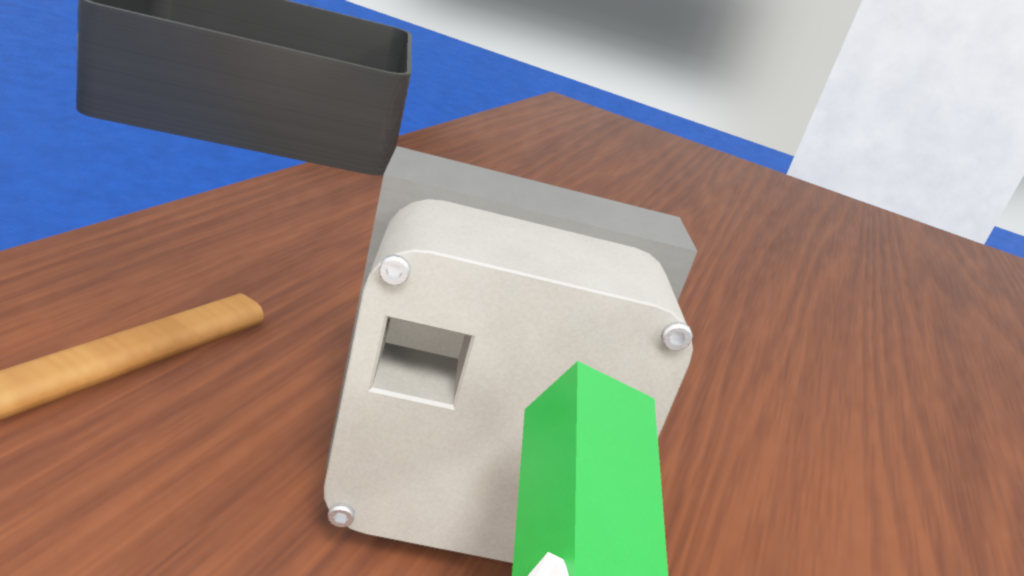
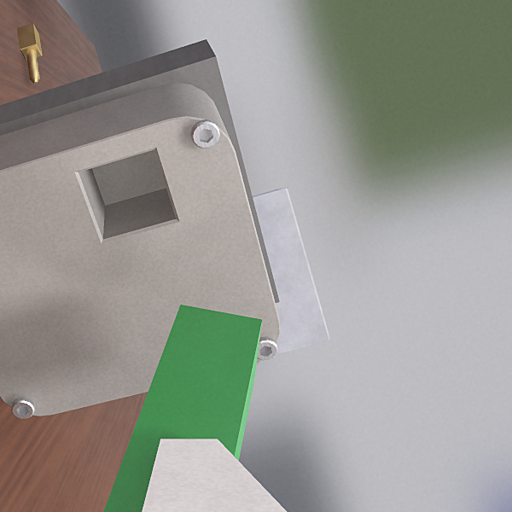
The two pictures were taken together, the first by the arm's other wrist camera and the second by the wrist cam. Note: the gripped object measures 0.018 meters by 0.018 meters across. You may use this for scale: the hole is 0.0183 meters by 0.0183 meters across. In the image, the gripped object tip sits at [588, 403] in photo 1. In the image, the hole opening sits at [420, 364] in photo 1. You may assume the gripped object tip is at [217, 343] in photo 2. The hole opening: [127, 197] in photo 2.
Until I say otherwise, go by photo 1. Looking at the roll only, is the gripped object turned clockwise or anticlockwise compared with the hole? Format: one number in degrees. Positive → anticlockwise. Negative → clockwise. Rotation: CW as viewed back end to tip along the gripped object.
-18.2
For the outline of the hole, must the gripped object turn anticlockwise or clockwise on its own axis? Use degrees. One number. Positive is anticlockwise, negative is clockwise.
18.2
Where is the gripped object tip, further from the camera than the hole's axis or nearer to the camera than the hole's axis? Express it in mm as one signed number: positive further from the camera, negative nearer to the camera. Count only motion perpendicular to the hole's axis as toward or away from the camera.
-3
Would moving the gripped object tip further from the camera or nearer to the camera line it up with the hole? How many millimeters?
3 mm further
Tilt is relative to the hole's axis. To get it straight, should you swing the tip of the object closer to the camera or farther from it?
farther
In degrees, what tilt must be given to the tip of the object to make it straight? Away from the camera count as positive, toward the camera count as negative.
+17.3°
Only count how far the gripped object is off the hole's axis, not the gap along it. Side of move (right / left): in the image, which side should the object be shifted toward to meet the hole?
Left
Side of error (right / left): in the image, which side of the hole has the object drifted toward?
Right
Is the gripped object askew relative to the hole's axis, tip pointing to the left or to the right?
Right
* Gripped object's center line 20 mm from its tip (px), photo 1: [588, 493]
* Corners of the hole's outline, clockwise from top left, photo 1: [387, 318], [471, 337], [452, 406], [371, 389]
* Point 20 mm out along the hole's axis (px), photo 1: [410, 418]
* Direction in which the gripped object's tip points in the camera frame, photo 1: [0.08, -0.69, 0.72]
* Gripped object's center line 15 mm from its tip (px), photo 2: [205, 389]
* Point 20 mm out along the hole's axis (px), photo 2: [128, 235]
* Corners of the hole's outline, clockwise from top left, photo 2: [78, 173], [154, 150], [176, 220], [103, 240]
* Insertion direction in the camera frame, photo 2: [0.03, -0.42, 0.90]
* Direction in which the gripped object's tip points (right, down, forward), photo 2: [0.31, -0.49, 0.81]
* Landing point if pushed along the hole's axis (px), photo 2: [208, 300]
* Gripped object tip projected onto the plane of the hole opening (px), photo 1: [581, 355]
